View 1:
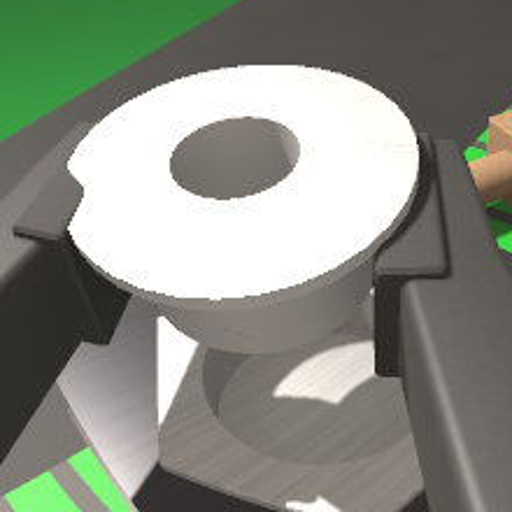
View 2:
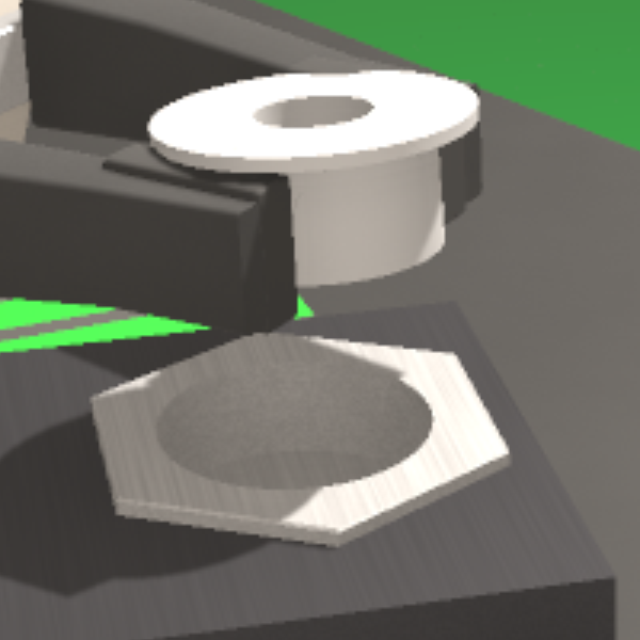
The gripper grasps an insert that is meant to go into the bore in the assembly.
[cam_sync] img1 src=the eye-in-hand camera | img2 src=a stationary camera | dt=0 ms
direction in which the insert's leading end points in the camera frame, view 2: [0.08, 0.95, 0.30]
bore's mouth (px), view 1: (319, 366)
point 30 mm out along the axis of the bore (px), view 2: (285, 223)
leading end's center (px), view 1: (261, 257)

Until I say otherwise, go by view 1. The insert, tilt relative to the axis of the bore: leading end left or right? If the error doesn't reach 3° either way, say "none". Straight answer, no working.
right
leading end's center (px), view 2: (324, 246)
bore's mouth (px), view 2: (294, 422)

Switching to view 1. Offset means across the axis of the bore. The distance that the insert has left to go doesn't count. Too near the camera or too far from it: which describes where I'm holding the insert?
Too far from it.

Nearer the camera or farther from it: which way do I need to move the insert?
Nearer the camera.
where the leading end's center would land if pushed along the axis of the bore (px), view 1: (279, 357)

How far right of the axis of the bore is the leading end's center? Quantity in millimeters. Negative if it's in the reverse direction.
-6.3

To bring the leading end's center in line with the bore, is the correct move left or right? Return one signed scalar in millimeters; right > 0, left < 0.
6.3
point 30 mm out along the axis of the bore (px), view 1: (305, 237)

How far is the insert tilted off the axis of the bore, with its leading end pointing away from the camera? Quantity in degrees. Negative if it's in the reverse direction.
5

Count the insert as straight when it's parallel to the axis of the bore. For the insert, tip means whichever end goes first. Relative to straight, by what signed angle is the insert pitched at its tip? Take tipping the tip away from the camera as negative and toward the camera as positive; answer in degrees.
-5°
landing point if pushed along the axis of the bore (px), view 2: (330, 405)
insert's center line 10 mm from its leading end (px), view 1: (247, 208)

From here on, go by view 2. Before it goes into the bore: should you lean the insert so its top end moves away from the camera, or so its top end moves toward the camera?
toward
